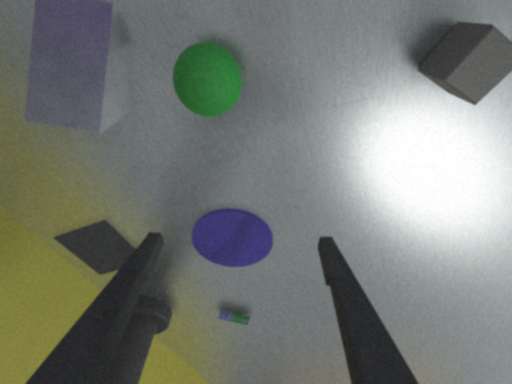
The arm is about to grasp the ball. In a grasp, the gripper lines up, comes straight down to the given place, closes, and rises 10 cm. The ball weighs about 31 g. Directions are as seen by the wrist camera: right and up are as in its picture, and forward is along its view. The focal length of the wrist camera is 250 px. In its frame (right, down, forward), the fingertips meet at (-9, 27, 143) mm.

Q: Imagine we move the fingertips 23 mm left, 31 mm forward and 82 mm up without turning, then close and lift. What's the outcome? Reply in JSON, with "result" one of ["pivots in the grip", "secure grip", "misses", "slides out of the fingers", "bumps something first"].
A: {"result": "slides out of the fingers"}

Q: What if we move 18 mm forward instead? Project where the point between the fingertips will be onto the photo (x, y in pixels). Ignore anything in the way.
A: (242, 234)

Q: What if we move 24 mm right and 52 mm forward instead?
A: (275, 227)

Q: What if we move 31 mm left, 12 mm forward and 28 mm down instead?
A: (191, 281)

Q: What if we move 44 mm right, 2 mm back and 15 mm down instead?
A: (318, 267)
